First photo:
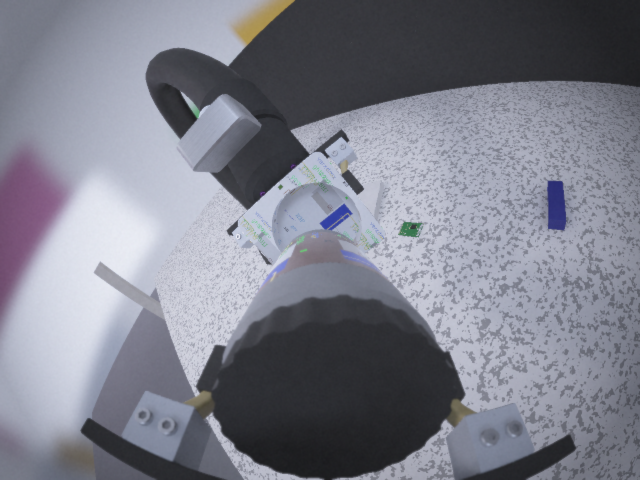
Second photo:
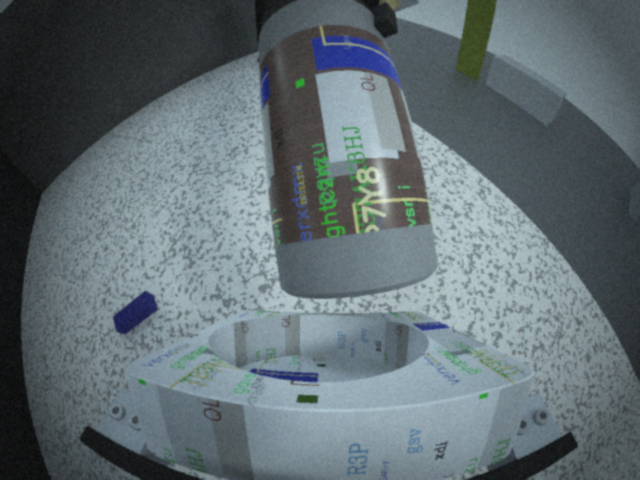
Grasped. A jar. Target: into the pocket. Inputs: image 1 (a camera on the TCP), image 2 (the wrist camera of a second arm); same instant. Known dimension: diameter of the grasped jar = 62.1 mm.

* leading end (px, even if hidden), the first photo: (321, 272)
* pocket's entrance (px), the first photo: (316, 228)
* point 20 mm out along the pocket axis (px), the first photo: (315, 236)
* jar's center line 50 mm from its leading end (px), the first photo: (324, 299)
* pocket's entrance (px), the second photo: (318, 335)
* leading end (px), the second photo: (359, 279)
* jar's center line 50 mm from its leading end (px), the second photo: (341, 157)
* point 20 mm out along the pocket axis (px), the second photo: (319, 271)
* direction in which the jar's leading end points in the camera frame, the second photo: [0.14, 0.99, -0.02]
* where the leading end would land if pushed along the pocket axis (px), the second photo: (358, 319)
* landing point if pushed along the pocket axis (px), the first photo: (321, 263)

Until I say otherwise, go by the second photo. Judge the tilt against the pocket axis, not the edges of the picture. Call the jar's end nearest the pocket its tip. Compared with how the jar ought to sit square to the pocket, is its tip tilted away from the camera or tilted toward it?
Away from the camera

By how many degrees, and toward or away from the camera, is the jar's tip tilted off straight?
6 degrees, away from the camera.

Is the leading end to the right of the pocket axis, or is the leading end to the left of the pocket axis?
right

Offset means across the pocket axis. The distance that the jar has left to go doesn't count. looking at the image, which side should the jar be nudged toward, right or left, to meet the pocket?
left

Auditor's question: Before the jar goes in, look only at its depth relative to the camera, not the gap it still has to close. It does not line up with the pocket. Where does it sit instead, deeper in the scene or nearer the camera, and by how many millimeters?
Deeper in the scene, 24.6 mm

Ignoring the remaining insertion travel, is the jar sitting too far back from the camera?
Yes.
